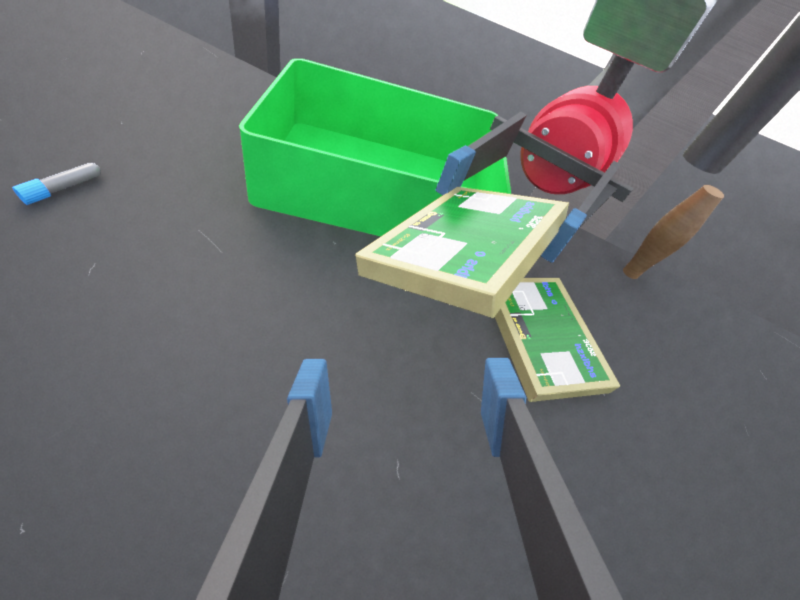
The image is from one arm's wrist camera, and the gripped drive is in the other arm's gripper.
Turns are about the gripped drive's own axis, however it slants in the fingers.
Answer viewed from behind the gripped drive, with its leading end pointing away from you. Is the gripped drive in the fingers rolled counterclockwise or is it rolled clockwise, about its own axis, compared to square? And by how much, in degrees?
23° clockwise
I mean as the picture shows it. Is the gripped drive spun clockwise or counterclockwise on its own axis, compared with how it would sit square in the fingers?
counterclockwise
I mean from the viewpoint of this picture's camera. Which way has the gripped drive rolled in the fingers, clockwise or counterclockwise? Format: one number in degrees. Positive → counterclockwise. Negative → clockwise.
+23
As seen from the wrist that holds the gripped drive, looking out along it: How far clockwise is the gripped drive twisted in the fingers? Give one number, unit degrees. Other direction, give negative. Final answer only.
+23
